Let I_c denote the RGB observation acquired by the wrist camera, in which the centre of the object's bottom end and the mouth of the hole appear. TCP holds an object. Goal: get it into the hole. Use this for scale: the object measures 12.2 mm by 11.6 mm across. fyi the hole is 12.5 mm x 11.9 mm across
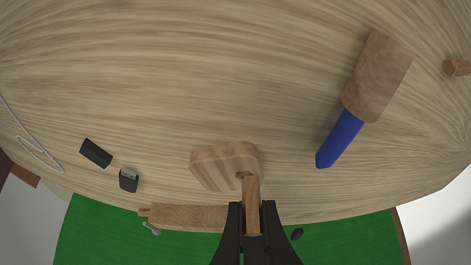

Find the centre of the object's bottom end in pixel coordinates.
(250, 179)

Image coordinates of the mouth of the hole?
(244, 175)

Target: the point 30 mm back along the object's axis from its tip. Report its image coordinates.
(252, 222)

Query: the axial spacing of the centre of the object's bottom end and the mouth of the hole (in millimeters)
1.4 mm

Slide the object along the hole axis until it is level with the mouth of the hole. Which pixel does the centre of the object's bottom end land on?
(250, 177)

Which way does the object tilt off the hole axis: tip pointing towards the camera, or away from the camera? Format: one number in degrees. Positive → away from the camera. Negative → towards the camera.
0.0

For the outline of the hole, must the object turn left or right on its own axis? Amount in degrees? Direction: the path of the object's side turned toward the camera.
left, 10.5°

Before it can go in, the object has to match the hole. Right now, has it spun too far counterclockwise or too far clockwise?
clockwise

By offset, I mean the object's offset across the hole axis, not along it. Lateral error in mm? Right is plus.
4.2 mm

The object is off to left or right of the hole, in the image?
Right
